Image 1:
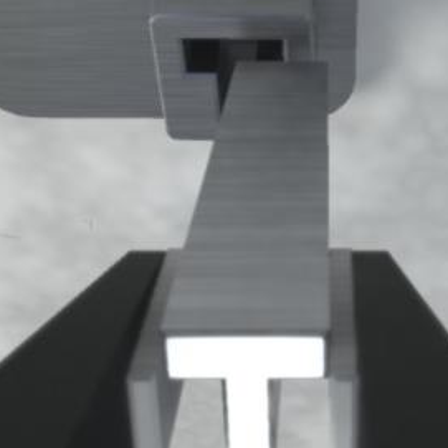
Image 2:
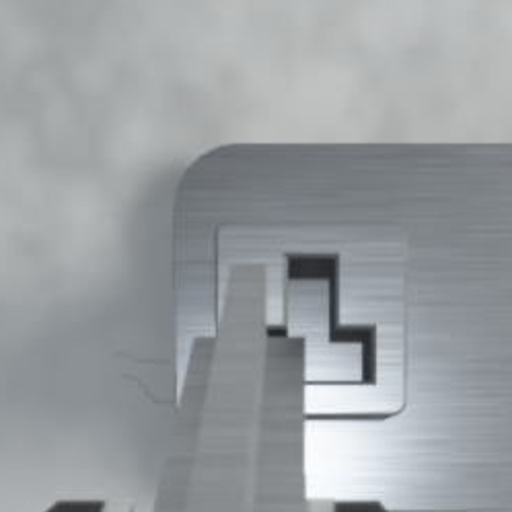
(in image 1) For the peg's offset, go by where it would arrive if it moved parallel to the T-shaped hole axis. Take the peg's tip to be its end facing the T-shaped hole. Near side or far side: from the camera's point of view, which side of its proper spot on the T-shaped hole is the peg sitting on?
Near side
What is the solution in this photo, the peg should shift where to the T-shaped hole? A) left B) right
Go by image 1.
A
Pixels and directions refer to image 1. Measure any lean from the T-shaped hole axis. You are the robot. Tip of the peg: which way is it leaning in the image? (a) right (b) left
a
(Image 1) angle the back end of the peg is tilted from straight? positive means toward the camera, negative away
+23°
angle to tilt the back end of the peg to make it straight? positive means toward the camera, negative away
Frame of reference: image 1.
-23°
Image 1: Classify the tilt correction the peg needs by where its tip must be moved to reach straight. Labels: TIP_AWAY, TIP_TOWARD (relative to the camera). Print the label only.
TIP_TOWARD
